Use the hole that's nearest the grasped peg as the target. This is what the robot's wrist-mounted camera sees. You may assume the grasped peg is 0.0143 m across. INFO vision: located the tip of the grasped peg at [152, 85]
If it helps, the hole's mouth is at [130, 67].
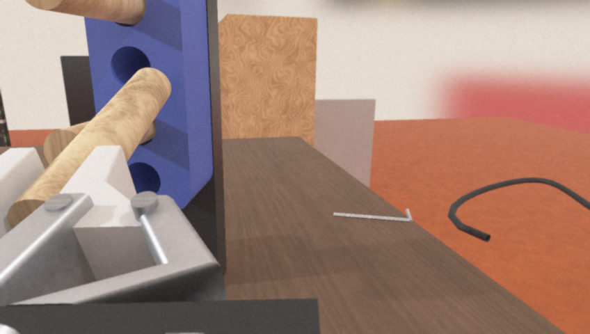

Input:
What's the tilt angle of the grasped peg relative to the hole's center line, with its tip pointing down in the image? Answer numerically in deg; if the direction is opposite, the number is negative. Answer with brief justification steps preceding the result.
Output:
Tip at [152, 85]
30 mm back along its center line: [124, 121]
If it were straight, that would be at [110, 93]
The difference has a component of 30.7 px down in the image
At about 3.28 px/mm, that's 30.7 / 3.28 = 9.4 mm
Its tail end leans asin(9.4 / 30) = 18° that way, so its tip points up in the image
=> -18

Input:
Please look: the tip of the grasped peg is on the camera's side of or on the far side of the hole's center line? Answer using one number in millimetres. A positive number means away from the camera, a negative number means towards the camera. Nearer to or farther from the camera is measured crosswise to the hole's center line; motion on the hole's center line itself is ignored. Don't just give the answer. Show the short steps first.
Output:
Tip at [152, 85], hole at [130, 67]
Gap along the axis ≈ 8.8 mm
Pushed straight in, it lands at [161, 84]
Its miss has a component of 26.7 px towards the camera
Scale that way ≈ 2.38 px/mm
Offset = 26.7 / 2.38 = 11.2 mm
=> -11.2

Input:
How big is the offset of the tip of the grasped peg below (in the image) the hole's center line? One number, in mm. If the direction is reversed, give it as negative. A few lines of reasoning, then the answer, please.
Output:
Tip at [152, 85], hole at [130, 67]
Gap along the axis ≈ 8.8 mm
Pushed straight in, it lands at [161, 84]
Its miss has a component of 19.8 px down in the image
Scale that way ≈ 2.59 px/mm
Offset = 19.8 / 2.59 = 7.6 mm
=> 7.6

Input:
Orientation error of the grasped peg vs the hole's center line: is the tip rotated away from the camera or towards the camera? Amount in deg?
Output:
3° away

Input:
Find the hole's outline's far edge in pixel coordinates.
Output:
[111, 70]

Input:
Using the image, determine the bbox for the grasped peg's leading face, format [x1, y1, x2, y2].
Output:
[132, 67, 171, 103]

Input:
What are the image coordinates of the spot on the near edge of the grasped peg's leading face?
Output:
[170, 83]

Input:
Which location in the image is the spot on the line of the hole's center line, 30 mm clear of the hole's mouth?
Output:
[86, 70]

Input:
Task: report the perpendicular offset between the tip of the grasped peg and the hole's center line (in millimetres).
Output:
13.6
